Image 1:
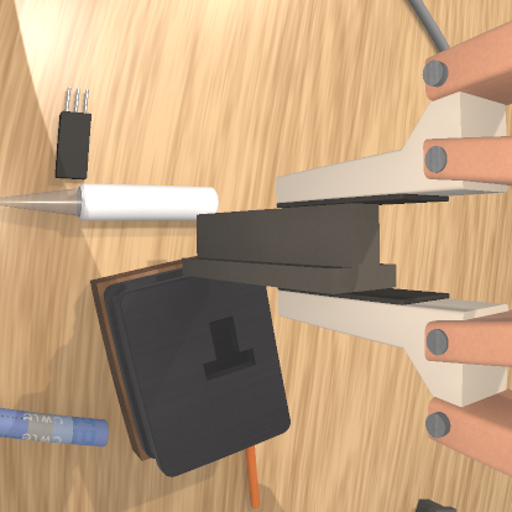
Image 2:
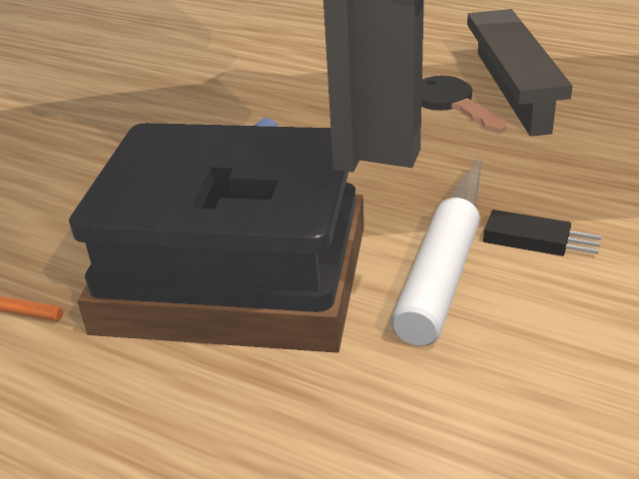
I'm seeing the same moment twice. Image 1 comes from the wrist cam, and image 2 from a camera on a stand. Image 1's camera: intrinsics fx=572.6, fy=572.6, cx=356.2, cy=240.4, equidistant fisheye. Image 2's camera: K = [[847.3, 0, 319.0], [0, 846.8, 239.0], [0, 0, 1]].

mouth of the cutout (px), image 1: [226, 346]
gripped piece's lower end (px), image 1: [208, 244]
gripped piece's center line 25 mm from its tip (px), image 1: [249, 244]
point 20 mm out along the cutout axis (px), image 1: [253, 358]
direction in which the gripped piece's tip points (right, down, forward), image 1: [-0.67, -0.01, 0.74]
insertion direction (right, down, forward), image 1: [-0.62, -0.03, 0.79]
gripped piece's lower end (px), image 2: [380, 153]
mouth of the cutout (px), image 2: [237, 188]
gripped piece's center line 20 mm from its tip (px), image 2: [379, 83]
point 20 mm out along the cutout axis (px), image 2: [228, 120]
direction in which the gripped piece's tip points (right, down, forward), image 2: [0.06, 0.76, 0.65]
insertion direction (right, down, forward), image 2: [0.06, 0.80, 0.59]
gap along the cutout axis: 9.7 mm
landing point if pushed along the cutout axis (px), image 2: [380, 186]
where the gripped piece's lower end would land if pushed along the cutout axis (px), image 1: [196, 243]
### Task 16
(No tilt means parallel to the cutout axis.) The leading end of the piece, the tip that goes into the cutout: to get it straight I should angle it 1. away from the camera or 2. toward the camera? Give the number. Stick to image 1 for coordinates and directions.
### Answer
1
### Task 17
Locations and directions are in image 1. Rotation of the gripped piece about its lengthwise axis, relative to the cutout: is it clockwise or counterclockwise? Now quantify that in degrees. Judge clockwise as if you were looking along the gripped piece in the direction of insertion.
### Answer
10° clockwise
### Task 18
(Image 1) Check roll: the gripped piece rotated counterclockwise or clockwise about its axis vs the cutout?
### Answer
clockwise
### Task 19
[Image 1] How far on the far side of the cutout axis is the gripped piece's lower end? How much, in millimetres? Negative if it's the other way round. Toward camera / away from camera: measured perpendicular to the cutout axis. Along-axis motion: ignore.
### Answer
-20.7
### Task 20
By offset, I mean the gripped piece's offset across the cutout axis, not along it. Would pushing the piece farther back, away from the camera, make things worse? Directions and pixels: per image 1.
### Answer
No
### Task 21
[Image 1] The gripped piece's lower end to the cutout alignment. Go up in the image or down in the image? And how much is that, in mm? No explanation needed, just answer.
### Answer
30.9 mm down
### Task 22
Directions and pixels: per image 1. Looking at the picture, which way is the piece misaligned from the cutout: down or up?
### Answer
Up
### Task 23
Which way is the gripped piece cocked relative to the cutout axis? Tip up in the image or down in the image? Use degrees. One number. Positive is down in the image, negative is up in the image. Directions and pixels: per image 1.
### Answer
2
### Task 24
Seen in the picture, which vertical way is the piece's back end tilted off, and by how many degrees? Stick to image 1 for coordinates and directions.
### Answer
Up, 2°
